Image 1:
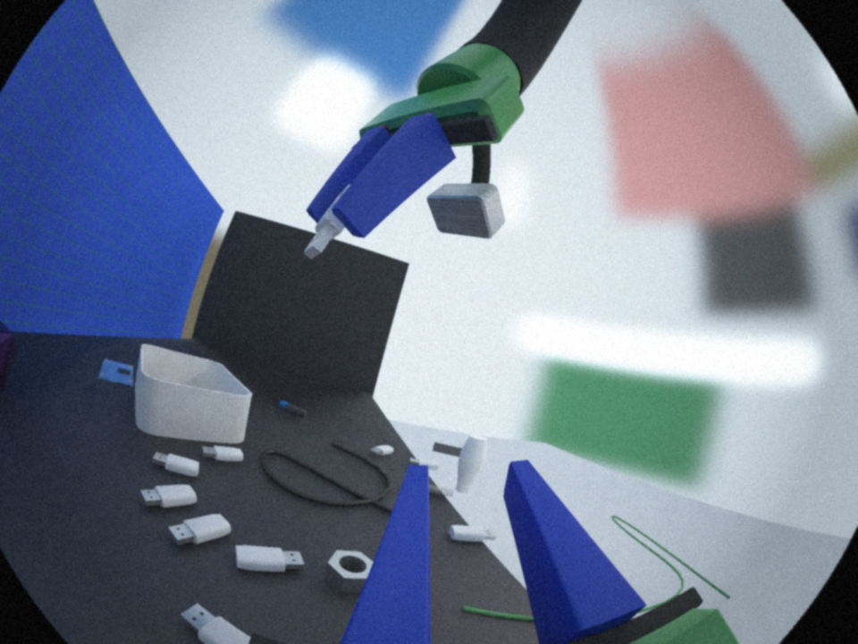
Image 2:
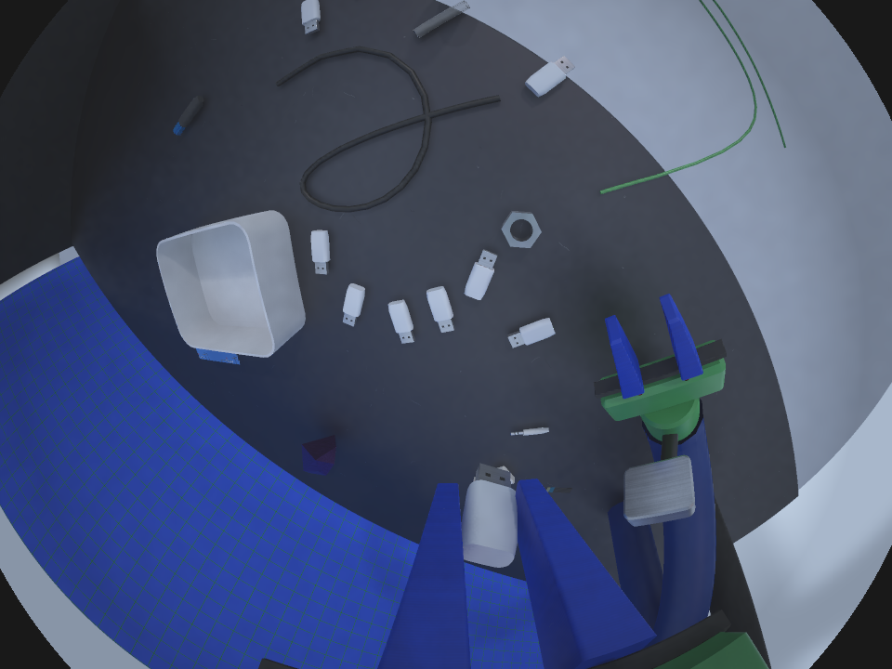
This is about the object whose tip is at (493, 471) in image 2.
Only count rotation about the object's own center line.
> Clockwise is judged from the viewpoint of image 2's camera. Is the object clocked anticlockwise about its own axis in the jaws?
no
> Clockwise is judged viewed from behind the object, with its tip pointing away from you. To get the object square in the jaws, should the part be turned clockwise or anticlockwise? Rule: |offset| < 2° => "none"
anticlockwise
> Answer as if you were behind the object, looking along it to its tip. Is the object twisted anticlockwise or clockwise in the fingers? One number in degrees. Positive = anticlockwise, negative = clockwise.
-17
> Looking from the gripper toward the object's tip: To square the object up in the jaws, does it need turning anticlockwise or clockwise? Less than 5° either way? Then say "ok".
anticlockwise
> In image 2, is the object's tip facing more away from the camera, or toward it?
away
